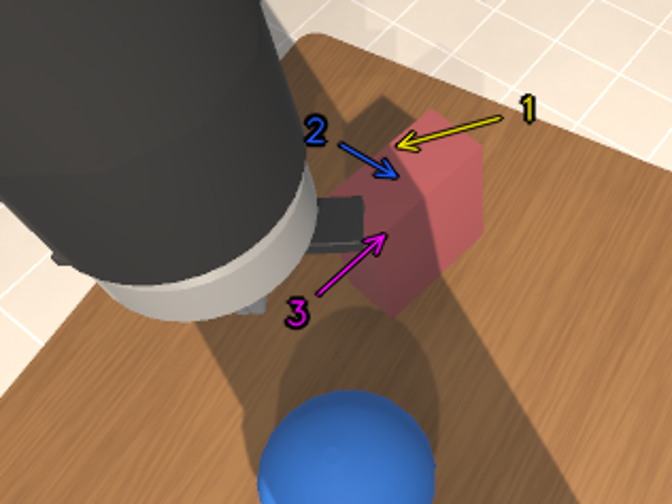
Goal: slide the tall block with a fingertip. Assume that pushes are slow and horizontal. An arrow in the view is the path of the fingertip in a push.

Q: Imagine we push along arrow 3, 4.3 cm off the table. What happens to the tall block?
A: It slides along with almost no turn.
